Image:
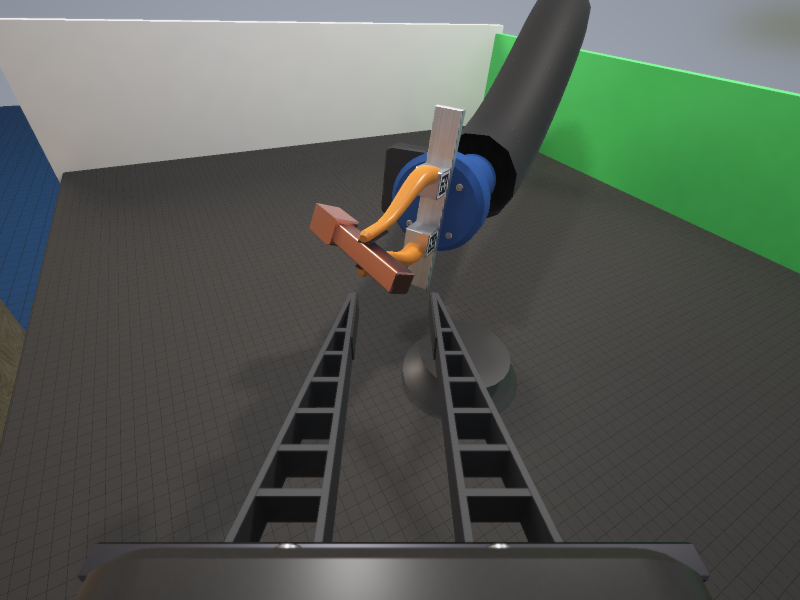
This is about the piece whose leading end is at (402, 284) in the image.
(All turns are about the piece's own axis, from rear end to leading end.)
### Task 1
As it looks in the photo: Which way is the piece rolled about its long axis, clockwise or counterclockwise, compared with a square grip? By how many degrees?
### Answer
15° clockwise
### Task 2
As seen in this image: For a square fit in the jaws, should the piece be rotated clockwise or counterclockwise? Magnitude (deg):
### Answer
15° counterclockwise
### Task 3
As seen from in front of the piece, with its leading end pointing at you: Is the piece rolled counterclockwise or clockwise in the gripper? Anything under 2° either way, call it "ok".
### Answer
Clockwise
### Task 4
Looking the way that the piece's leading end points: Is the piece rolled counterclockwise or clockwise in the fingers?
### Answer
Counterclockwise
